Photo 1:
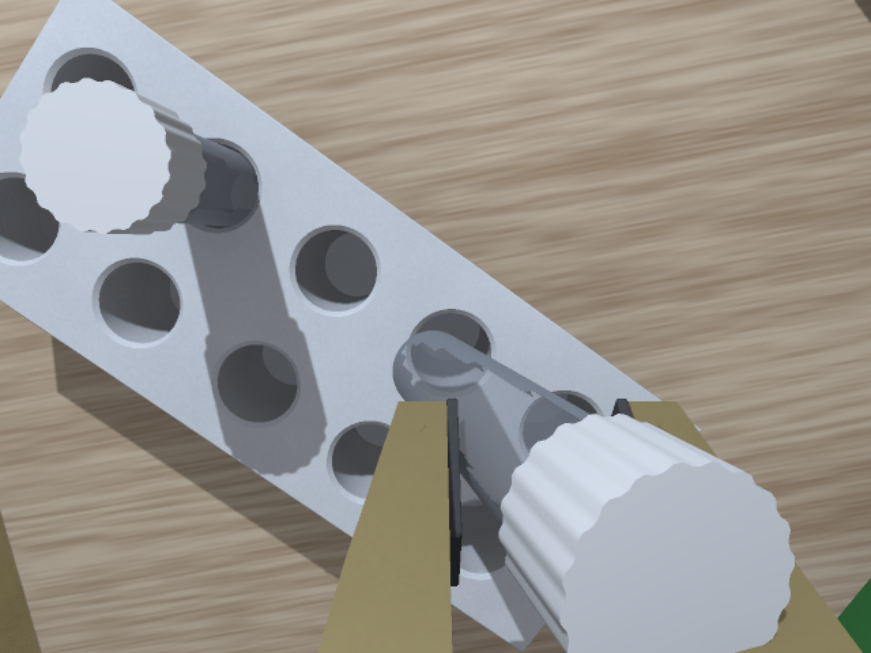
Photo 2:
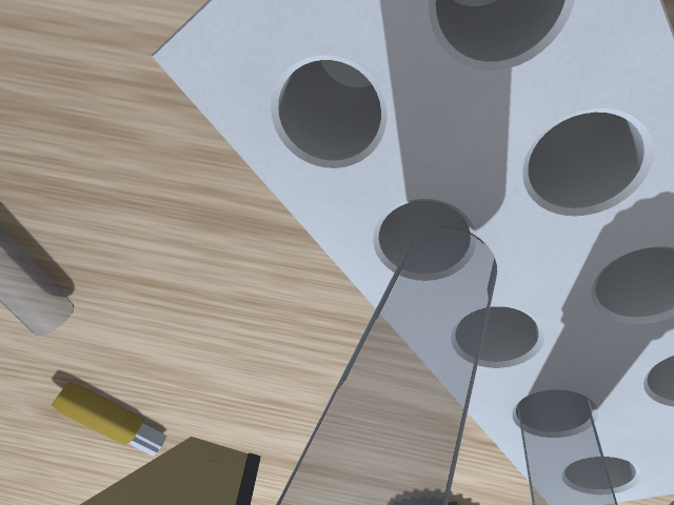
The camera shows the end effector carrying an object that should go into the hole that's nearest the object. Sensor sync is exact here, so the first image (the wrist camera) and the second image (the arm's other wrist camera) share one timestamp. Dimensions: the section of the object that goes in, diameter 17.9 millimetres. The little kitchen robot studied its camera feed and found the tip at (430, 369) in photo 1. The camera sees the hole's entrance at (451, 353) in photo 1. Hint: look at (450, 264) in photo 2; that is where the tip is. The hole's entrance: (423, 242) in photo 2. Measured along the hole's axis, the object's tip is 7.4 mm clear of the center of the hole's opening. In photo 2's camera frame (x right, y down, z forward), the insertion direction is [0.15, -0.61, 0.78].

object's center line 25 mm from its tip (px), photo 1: (461, 395)
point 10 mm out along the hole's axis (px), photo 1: (452, 361)
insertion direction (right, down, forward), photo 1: [0.00, -0.14, 0.99]
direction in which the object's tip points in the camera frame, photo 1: [-0.23, -0.13, 0.96]
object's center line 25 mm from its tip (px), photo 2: (419, 349)
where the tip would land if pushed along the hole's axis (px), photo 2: (449, 241)
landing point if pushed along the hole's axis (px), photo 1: (431, 362)
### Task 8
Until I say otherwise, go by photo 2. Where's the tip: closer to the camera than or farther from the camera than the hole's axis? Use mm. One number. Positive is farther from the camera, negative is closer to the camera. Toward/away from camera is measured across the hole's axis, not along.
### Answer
0.0
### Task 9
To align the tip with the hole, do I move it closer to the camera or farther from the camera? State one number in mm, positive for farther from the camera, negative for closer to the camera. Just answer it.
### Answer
0.0
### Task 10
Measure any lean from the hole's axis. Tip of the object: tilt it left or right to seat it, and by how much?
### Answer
Left by 12.3°
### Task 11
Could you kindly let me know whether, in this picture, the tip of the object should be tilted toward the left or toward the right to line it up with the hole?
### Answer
The tip should be tilted toward the left.
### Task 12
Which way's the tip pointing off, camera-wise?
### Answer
Away from the camera.
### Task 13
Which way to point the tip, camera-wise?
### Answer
Toward the camera.
